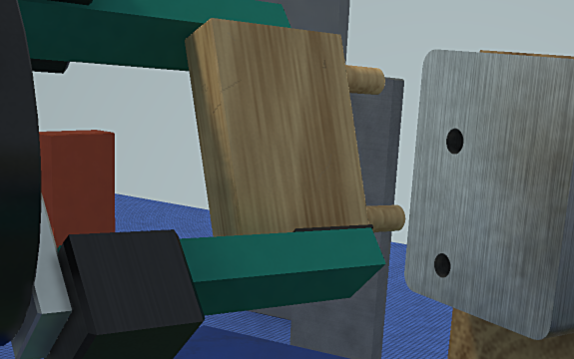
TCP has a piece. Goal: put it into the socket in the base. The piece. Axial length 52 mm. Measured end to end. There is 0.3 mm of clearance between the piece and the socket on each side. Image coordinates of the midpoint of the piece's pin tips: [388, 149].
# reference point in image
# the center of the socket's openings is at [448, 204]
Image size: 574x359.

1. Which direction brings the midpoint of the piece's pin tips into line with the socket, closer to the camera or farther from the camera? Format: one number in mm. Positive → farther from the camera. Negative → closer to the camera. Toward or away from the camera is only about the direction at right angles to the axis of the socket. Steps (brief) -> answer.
Leading end at [388, 149], socket at [448, 204]
Gap along the axis ≈ 26.4 mm
Pushed straight in, it lands at [458, 151]
Its miss has a component of 10.7 px closer to the camera
Scale that way ≈ 2.25 px/mm
Offset = 10.7 / 2.25 = 4.8 mm
Final answer: 4.8
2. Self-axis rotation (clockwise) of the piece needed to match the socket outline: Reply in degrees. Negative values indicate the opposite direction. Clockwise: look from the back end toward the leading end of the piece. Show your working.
Across its leading end, its midline runs from [376, 69] to [400, 230]
Matched to the socket, that would run from [395, 65] to [382, 229]
So it's rolled about 21° counterclockwise
Final answer: 21
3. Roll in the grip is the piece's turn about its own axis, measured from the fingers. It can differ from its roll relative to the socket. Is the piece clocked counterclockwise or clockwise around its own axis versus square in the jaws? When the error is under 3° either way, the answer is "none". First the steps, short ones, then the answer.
Across its leading end, its midline runs from [376, 69] to [400, 230]
Square in the fingers, that would run from [360, 83] to [418, 219]
So it's rolled about 21° clockwise
Final answer: clockwise
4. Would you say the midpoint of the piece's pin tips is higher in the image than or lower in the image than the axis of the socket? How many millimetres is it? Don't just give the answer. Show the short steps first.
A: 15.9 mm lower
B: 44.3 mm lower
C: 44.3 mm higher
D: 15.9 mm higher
Leading end at [388, 149], socket at [448, 204]
Gap along the axis ≈ 26.4 mm
Pushed straight in, it lands at [458, 151]
Its miss has a component of 53.4 px up in the image
Scale that way ≈ 3.36 px/mm
Offset = 53.4 / 3.36 = 15.9 mm
Final answer: D
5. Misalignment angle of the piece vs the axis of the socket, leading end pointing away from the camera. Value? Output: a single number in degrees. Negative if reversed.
0
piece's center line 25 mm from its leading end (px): [311, 148]
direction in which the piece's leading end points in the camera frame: [0.75, -0.10, 0.66]
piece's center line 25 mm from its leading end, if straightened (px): [311, 148]
